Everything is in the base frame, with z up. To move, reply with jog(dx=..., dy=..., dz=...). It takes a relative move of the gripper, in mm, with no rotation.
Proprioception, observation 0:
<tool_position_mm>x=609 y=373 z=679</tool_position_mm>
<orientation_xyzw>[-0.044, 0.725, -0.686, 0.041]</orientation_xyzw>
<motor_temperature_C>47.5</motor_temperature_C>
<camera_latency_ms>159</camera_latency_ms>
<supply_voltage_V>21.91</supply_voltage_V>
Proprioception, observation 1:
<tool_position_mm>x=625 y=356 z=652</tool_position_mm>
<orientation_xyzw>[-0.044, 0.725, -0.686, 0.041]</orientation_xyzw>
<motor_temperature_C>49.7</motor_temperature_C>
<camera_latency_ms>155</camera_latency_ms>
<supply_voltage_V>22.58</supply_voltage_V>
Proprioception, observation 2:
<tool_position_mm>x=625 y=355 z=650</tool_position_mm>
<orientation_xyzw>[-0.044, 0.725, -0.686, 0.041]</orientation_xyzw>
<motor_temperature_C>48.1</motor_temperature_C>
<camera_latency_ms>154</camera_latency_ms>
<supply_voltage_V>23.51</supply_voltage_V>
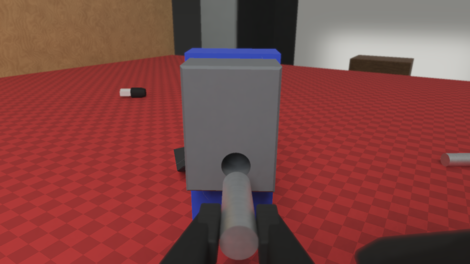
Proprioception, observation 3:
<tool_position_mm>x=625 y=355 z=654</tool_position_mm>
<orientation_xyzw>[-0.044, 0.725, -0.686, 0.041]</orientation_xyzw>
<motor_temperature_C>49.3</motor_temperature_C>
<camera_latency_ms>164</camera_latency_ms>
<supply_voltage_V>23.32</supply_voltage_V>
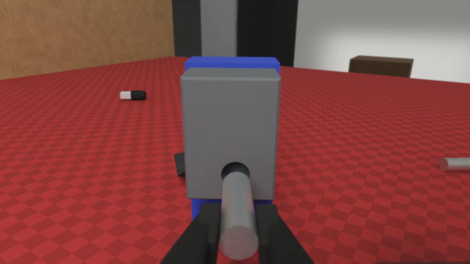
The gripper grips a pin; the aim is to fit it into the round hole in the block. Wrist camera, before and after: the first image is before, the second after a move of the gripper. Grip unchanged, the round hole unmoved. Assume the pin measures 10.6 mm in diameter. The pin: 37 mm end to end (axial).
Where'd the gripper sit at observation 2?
x=625 y=355 z=650
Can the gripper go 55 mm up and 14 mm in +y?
jog(dx=0, dy=14, dz=55)
